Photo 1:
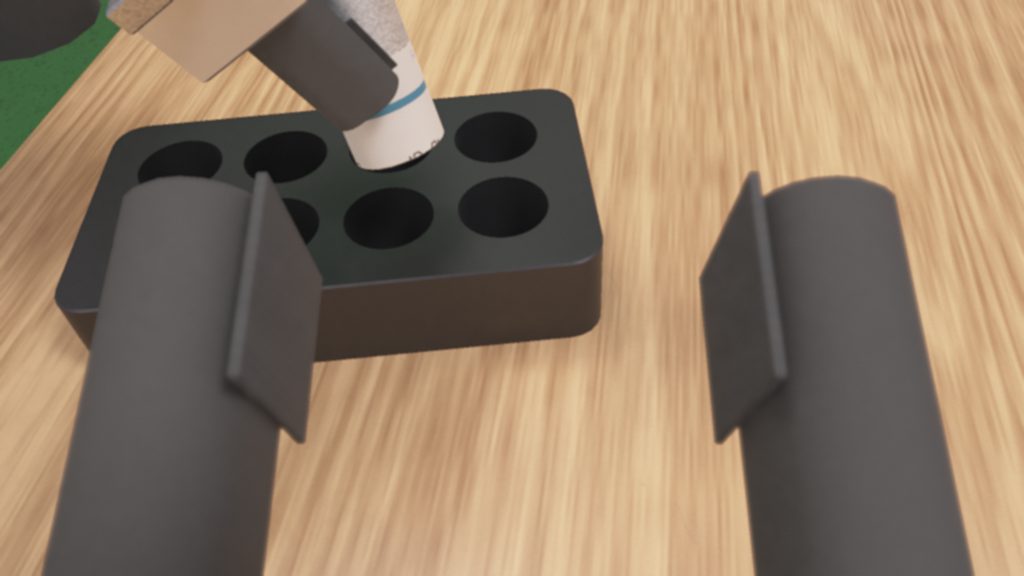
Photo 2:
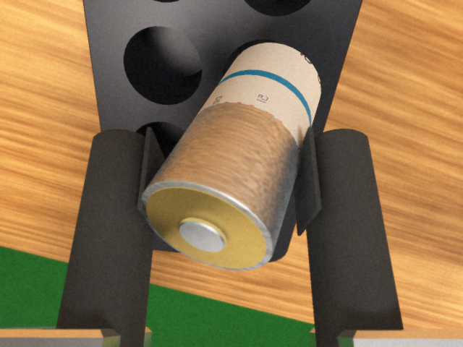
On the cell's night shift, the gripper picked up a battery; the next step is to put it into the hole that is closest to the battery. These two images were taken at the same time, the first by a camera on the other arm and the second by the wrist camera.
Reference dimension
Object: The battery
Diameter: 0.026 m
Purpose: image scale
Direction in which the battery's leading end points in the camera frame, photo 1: [0.30, 0.81, 0.51]

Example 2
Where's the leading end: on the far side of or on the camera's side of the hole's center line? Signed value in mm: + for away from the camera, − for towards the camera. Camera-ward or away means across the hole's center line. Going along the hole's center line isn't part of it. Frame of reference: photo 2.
-7.3

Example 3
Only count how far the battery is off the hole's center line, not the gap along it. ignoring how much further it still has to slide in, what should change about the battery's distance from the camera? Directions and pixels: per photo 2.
make it farther
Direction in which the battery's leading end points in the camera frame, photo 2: [0.33, -0.69, 0.64]
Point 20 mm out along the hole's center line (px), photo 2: (262, 103)
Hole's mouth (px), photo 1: (388, 217)
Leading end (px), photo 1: (400, 147)
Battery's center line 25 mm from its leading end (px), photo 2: (245, 145)
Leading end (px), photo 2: (273, 87)

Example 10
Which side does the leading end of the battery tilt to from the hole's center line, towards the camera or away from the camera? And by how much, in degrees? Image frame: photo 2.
9° towards

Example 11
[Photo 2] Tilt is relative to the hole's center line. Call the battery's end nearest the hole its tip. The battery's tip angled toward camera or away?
toward
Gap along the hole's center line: 27.2 mm
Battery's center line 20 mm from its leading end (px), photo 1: (373, 81)

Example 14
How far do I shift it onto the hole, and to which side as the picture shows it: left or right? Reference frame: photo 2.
3.6 mm to the left
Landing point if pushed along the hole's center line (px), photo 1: (414, 218)
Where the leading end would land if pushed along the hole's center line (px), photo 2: (269, 58)

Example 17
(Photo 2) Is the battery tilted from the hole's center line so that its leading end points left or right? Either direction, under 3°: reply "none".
Right
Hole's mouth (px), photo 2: (261, 80)

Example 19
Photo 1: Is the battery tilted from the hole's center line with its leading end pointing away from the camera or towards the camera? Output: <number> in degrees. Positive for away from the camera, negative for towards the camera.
-17

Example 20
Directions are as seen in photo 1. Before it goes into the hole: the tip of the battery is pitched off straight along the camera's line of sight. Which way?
Toward the lens
